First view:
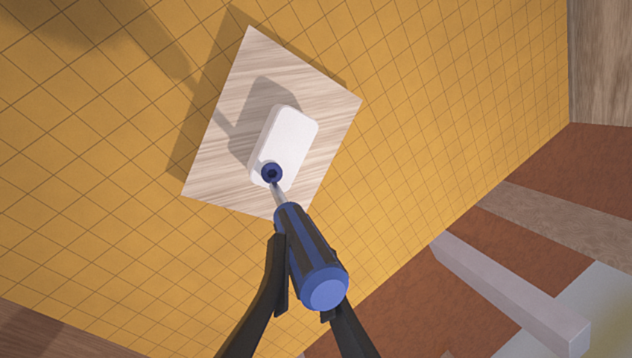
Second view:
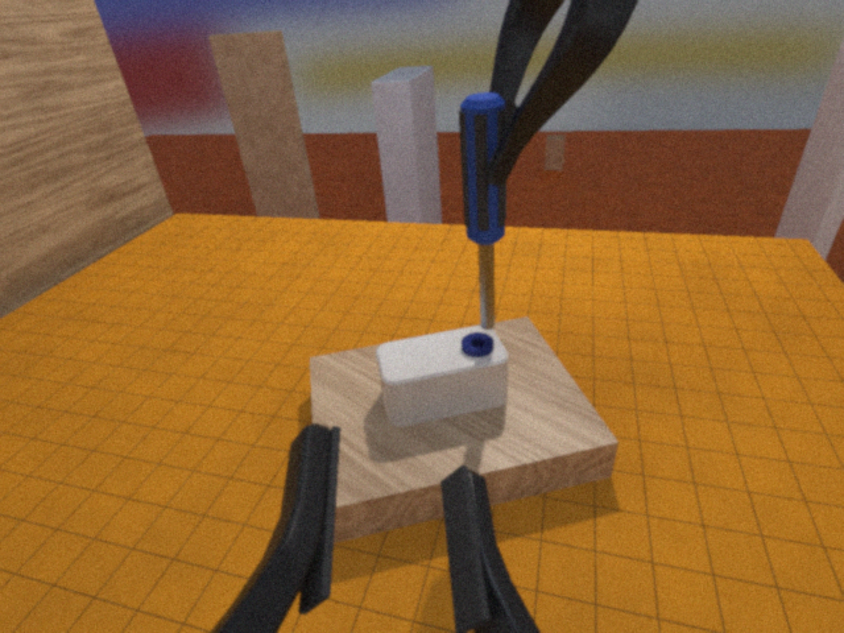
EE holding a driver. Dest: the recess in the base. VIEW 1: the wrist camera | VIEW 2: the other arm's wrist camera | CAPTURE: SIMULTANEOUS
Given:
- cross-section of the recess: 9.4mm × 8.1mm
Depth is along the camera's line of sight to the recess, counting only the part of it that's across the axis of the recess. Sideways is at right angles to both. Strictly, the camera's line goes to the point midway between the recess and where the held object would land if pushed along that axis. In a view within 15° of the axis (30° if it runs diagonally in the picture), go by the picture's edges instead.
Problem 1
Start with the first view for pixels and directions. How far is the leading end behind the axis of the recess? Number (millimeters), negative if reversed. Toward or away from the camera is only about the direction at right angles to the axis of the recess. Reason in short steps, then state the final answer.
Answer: The first view: leading end at x=273, y=185, recess at x=272, y=173
The second view: leading end at x=487, y=326, recess at x=477, y=341
Let g be the gap along the axis, d the offset away from the first view's camera, and s the offset to the right in the first view
s ≈ -3.6 mm
In the first view it looks 9.6 mm out along the axis: 0.35 g + 0.94 d + 0.02 s = 9.6
In the second view it looks 9.1 mm out along the axis: 0.8 g + 0.55 d + 0.24 s = 9.1
Solving: g = 7.2 mm, d = 7.6 mm
=> 7.6
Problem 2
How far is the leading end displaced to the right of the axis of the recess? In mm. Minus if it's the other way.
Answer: -3.6
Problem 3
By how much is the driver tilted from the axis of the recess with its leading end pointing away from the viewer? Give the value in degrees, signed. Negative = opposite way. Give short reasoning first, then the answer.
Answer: Leading end at x=273, y=185
50 mm back along its center line: x=285, y=209
If it were straight, that would be at x=286, y=211
The difference has a component of 2.4 px toward the viewer
At about 1.27 px/mm, that's 2.4 / 1.27 = 1.9 mm
Its rear end leans asin(1.9 / 50) = 2° that way, so its leading end points away from the viewer
=> 2
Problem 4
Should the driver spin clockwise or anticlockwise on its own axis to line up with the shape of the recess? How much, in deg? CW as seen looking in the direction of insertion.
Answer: 1 degree anticlockwise
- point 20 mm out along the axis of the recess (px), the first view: x=276, y=181
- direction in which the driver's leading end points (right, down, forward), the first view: [-0.33, -0.30, 0.90]
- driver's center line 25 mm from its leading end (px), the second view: x=487, y=291
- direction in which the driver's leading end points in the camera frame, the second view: [0.10, 0.81, 0.58]
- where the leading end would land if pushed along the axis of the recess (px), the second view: x=487, y=336
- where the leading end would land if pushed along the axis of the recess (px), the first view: x=272, y=182
